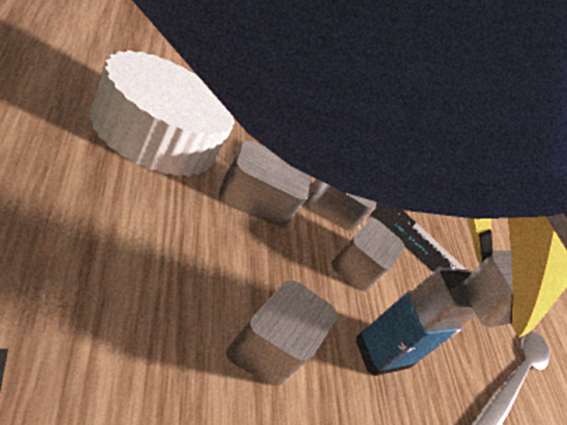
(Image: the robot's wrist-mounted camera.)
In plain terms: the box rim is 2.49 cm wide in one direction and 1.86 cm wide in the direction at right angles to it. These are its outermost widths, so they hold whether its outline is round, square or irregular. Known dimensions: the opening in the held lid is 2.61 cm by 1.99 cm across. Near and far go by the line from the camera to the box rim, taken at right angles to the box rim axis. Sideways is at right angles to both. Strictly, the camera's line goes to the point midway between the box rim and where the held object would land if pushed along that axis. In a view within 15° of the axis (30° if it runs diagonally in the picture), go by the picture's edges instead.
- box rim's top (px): [464, 287]
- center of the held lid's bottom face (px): [493, 301]
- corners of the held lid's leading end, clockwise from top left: [457, 281], [502, 278], [527, 320], [483, 329]
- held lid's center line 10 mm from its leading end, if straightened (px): [511, 288]
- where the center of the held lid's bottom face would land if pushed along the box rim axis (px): [488, 305]
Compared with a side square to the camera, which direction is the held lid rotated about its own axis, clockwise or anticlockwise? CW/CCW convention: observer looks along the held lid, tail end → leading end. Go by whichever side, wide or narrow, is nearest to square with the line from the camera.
clockwise
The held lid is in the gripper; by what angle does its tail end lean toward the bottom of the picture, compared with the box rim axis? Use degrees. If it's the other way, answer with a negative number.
-4
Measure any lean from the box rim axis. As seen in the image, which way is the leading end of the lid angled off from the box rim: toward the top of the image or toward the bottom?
bottom
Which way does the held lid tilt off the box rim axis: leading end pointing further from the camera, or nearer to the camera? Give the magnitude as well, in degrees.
further, 7°
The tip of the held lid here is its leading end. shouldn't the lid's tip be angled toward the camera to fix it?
yes
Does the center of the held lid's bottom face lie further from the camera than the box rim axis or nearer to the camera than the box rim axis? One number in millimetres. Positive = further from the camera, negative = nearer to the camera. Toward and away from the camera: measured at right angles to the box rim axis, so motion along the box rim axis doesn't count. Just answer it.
6.4
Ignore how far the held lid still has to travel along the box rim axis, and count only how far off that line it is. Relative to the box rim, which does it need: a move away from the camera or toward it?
toward
